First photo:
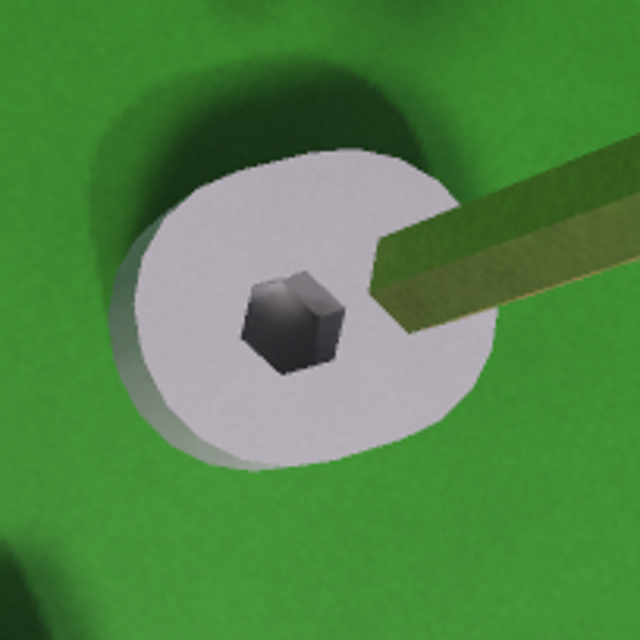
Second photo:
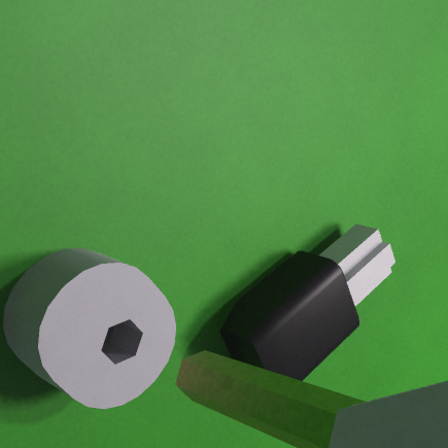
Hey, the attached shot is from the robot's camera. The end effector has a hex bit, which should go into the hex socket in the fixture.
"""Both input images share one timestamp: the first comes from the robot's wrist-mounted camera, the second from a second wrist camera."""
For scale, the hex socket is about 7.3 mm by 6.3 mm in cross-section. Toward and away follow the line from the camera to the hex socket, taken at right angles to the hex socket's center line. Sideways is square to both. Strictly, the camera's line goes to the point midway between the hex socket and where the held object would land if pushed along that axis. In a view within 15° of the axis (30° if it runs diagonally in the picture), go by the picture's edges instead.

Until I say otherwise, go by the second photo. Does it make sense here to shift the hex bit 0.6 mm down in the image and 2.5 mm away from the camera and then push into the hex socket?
Not yet. Swing the hex bit's rear end 2° down in the image and 14° away from the camera, pivoting on its tip. Then make that move, and guide it straight in.
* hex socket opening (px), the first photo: (293, 322)
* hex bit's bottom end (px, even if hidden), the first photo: (414, 281)
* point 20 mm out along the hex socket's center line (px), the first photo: (363, 297)
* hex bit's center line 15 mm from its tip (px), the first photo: (543, 233)
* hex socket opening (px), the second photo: (122, 341)
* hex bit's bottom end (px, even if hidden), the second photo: (197, 374)
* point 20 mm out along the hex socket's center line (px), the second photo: (196, 379)
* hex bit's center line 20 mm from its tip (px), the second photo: (269, 402)
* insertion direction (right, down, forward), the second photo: [-0.74, -0.13, 0.66]
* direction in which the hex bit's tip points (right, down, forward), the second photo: [-0.61, 0.04, 0.79]
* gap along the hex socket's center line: 22.5 mm
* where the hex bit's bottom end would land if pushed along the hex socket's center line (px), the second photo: (112, 332)
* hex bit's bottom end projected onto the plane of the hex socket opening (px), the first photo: (330, 311)
